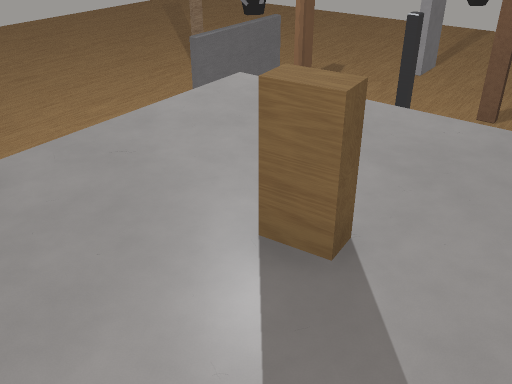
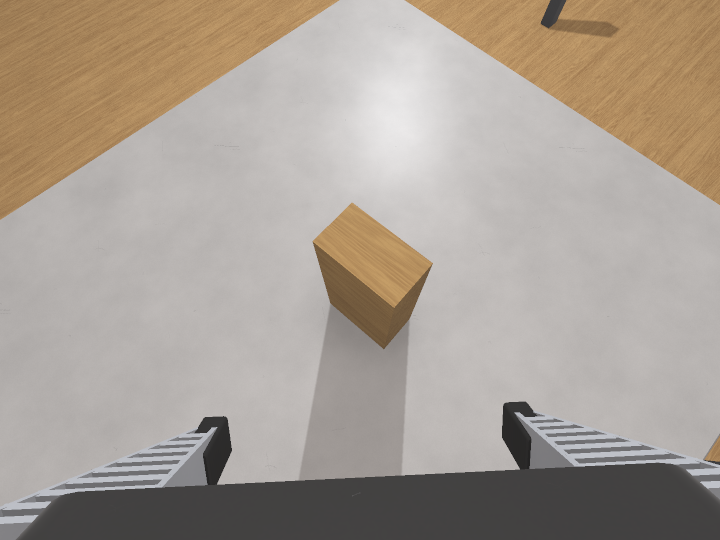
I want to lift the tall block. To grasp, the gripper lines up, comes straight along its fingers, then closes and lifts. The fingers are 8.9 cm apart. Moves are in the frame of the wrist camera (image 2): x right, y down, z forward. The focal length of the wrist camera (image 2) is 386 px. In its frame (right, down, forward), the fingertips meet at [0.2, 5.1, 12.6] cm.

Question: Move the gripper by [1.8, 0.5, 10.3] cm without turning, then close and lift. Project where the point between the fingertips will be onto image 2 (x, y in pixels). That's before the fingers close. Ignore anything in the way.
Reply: [394, 364]

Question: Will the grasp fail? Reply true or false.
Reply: true

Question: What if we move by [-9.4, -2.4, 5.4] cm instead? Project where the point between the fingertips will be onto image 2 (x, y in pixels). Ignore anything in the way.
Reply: [163, 327]

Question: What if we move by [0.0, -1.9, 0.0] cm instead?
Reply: [366, 368]

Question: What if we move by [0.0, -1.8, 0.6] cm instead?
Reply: [366, 366]

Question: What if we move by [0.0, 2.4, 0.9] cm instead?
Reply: [365, 485]

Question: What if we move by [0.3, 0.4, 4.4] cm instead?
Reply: [372, 394]
